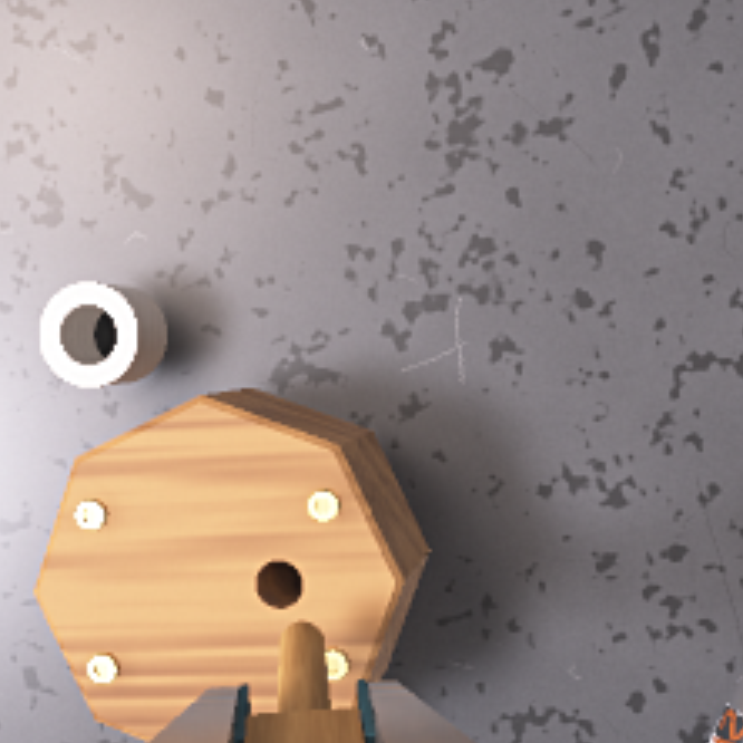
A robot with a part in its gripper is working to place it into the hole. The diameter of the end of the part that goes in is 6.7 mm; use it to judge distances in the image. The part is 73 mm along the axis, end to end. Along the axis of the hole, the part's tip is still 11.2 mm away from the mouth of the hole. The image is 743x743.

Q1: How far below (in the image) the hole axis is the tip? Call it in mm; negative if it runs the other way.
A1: 6.5

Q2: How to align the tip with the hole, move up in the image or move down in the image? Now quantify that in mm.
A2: 6.5 mm up

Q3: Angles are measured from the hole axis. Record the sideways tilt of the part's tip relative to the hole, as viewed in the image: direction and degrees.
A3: Left, 11.7°

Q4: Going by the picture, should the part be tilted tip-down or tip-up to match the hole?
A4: tip-down

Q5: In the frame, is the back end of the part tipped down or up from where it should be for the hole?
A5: down

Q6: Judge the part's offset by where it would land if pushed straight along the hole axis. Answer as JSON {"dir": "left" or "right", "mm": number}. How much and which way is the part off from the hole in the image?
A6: {"dir": "right", "mm": 5.8}

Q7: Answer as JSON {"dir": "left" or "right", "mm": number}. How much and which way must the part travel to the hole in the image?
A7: {"dir": "left", "mm": 5.8}
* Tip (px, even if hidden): [302, 642]
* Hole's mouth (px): [279, 584]
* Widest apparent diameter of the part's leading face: 36 px
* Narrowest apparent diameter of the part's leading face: 35 px
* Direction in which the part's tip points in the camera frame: [0.01, -0.18, 0.98]
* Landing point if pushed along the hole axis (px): [316, 628]
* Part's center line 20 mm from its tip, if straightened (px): [272, 672]
